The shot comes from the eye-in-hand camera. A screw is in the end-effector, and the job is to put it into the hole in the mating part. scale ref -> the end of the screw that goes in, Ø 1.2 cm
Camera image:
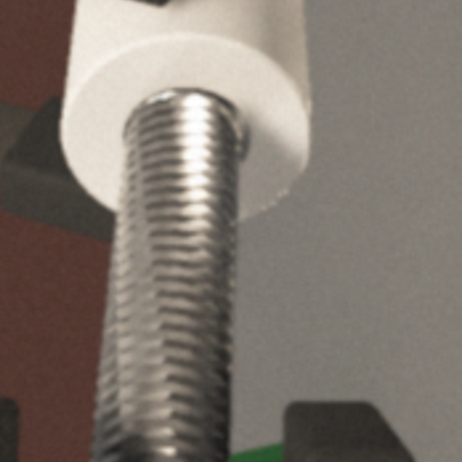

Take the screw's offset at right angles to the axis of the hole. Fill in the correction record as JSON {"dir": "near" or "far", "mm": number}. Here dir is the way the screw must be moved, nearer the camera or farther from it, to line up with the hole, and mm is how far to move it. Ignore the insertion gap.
{"dir": "far", "mm": 2}
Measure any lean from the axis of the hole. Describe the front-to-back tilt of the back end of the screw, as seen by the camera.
Leaning away from the camera
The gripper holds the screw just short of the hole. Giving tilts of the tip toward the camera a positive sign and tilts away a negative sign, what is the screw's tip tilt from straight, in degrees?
+3°
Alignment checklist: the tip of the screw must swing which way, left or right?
left
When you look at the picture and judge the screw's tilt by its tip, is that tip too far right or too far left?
The tip is too far right.
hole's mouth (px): [187, 138]
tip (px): [183, 131]
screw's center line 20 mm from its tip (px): [173, 272]
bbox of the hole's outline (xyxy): [122, 87, 251, 187]
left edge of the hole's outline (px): [122, 137]
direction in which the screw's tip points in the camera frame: [0.04, -0.66, 0.75]
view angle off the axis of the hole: 39 degrees
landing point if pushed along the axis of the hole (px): [184, 121]
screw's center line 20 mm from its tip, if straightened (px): [180, 264]
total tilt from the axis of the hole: 3 degrees
